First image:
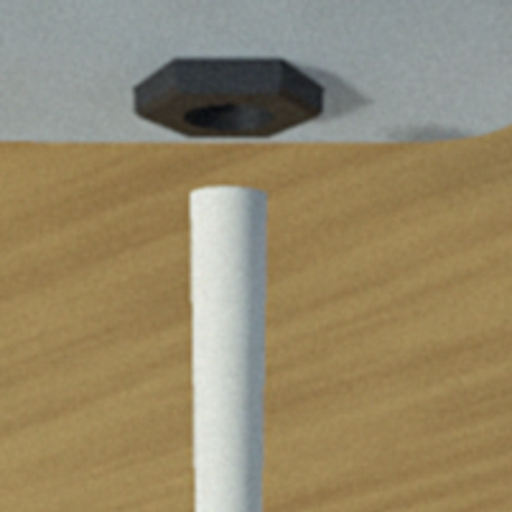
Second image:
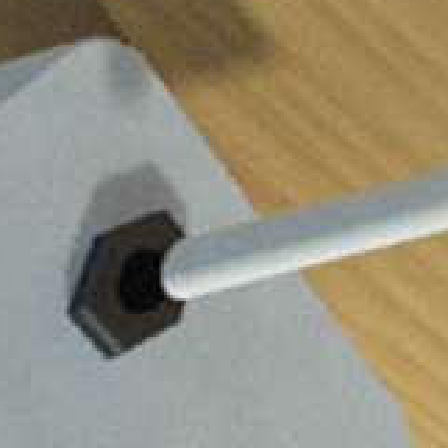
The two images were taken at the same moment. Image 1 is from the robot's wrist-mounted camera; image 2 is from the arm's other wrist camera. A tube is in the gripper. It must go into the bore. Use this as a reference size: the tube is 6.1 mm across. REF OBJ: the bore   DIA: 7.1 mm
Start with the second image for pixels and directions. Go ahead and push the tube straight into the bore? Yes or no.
Yes. It's lined up and straight, so push it straight in.
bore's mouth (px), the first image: (228, 118)
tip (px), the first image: (229, 194)
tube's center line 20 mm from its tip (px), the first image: (229, 449)
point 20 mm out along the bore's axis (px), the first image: (228, 388)
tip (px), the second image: (187, 266)
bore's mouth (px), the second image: (147, 278)
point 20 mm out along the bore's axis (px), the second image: (303, 236)
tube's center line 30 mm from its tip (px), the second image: (427, 202)
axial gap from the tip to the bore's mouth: 5 mm
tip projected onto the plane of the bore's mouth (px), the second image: (147, 277)
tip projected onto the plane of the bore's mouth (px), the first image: (229, 118)

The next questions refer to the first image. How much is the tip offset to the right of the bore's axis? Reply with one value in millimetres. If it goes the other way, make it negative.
0
